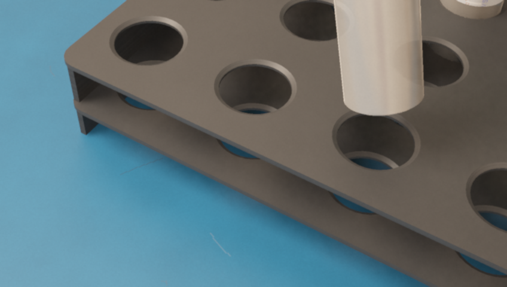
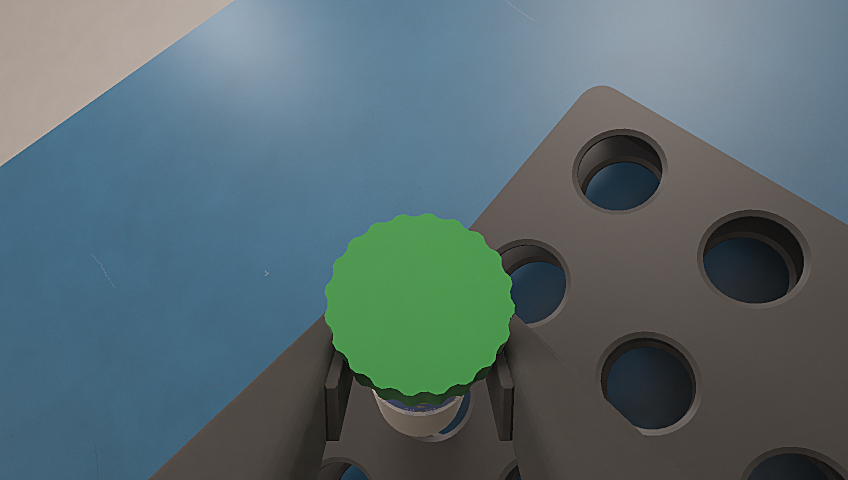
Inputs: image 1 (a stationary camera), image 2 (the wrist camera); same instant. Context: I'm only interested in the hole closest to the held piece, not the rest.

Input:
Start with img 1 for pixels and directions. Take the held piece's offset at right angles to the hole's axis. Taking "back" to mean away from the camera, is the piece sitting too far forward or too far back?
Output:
too far back
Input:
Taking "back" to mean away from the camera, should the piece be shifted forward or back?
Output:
forward
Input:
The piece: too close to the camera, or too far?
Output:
Too far
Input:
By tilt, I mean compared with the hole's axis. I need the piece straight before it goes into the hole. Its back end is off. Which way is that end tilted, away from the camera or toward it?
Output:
Away from the camera.
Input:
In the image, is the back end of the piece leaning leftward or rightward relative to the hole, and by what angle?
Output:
Leftward, 15°
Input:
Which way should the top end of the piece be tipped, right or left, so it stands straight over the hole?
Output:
It should be tipped right.
